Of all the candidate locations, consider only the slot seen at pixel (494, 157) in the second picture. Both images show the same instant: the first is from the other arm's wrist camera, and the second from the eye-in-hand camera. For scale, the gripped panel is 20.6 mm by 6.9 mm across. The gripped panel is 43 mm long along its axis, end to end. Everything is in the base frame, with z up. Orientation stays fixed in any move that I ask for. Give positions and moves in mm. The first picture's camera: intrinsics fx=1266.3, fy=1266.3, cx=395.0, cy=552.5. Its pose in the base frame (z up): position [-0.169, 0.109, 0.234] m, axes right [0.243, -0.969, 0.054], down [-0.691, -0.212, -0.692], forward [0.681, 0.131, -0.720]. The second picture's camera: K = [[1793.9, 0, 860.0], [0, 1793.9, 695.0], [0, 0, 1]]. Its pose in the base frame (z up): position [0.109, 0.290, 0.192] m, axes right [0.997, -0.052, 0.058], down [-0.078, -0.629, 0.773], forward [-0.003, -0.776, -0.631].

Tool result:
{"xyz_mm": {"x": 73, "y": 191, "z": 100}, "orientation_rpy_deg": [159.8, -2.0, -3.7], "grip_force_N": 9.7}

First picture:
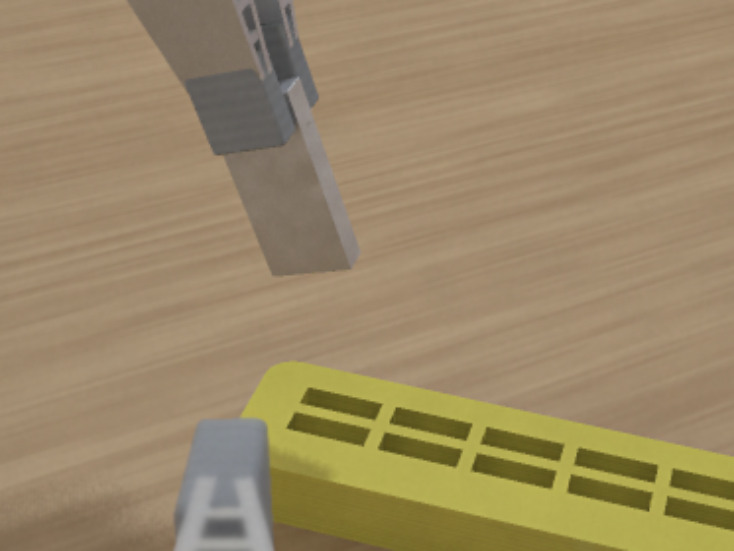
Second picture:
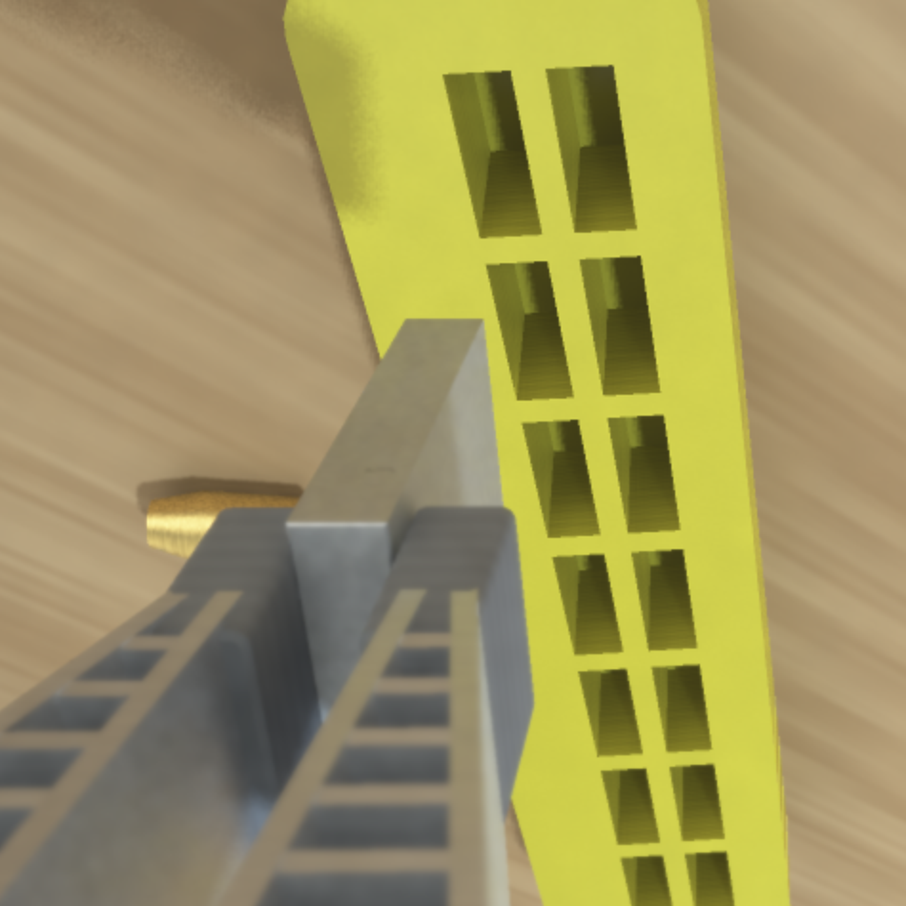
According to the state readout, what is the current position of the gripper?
{"x": 73, "y": 191, "z": 100}

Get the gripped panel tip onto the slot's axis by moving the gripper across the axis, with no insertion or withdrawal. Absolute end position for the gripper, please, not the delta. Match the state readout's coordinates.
{"x": 72, "y": 187, "z": 100}

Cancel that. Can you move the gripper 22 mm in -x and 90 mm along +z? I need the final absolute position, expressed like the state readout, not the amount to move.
{"x": 51, "y": 191, "z": 190}
